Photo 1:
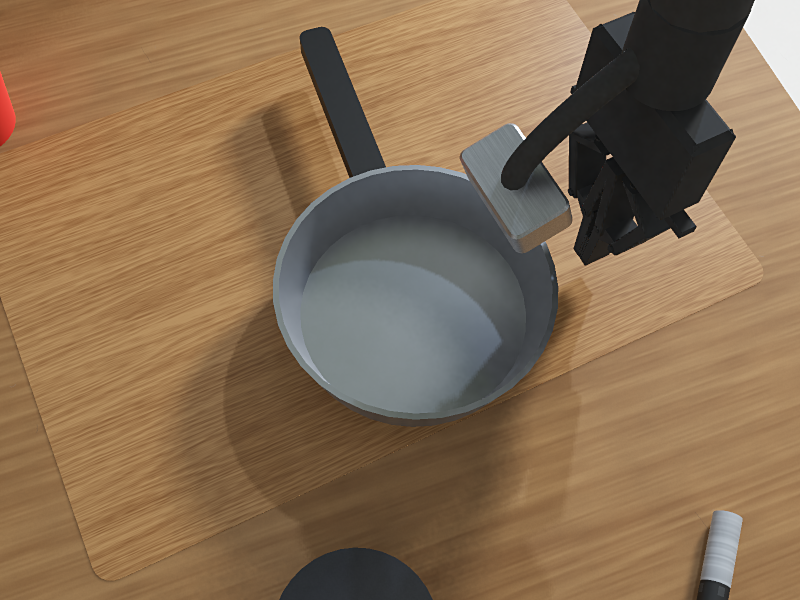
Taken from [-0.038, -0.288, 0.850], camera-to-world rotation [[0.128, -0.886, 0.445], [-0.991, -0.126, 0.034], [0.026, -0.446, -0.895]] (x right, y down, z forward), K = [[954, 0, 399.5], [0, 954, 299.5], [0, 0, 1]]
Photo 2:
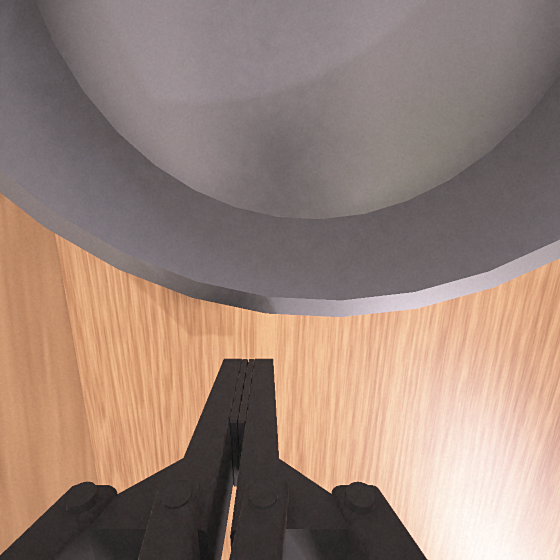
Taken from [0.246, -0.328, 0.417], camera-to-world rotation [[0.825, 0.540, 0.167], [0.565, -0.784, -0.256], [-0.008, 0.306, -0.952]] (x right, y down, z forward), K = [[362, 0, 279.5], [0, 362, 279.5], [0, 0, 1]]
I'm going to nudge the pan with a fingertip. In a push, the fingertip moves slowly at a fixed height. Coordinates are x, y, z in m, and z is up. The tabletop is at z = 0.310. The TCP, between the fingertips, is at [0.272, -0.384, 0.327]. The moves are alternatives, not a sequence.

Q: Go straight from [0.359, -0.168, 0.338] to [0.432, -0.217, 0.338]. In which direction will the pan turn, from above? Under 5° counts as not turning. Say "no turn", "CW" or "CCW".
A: CW

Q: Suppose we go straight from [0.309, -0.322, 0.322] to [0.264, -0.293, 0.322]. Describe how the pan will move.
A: It slides along with almost no turn.

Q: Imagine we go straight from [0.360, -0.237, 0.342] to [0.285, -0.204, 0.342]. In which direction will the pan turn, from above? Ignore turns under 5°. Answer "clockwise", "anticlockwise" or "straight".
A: anticlockwise

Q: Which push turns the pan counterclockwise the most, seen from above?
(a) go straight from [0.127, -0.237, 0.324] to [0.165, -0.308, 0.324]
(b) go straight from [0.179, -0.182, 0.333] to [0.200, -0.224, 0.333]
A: (a)

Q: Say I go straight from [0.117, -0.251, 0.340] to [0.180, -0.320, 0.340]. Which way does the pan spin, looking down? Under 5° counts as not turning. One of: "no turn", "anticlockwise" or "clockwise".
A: anticlockwise

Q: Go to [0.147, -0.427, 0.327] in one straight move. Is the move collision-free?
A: Yes

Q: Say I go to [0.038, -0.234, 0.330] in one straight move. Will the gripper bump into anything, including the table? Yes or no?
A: Yes

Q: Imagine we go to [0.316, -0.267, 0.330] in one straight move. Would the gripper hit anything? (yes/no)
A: yes
